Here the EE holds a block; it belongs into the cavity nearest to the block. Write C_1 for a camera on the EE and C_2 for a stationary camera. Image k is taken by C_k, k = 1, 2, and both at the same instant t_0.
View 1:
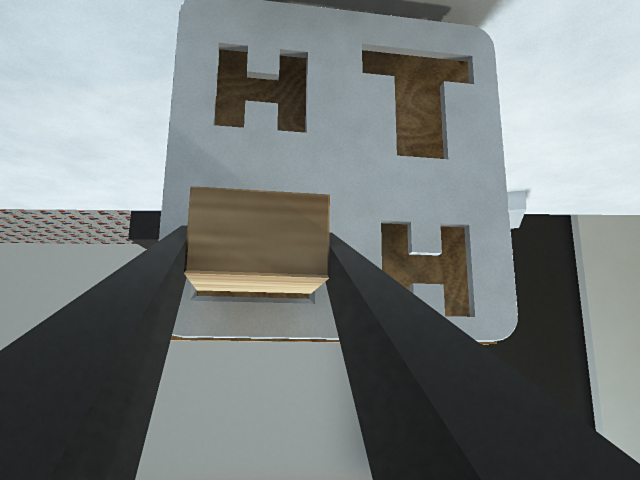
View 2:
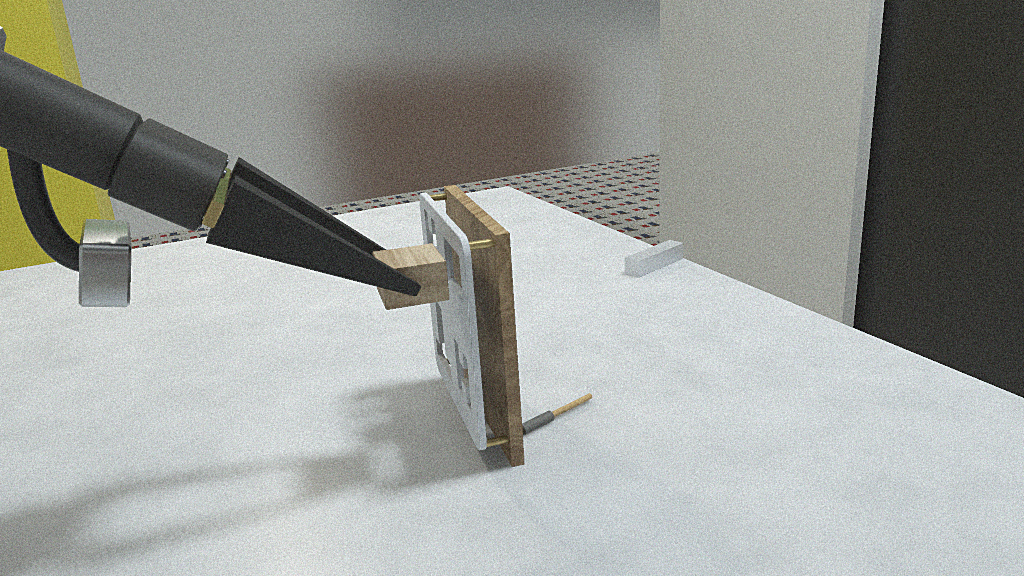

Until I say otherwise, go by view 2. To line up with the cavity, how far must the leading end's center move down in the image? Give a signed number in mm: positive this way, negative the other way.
0
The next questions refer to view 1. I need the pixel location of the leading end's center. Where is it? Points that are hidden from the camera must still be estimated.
(256, 257)
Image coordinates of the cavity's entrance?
(255, 261)
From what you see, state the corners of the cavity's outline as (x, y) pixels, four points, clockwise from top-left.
(201, 225), (310, 230), (309, 298), (196, 295)
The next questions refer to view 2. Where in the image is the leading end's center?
(441, 270)
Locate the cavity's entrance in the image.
(452, 268)
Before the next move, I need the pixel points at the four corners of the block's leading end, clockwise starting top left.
(433, 244), (446, 261), (449, 298), (436, 279)
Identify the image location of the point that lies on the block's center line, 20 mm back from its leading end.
(408, 275)
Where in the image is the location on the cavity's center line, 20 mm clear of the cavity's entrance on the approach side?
(420, 273)
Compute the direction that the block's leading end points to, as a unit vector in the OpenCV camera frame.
[0.96, -0.15, 0.25]
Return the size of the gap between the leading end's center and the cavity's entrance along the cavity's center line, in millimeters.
7 mm
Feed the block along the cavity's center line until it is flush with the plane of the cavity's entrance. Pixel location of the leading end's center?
(452, 269)
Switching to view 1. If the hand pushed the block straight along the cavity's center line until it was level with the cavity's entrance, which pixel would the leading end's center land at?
(255, 261)
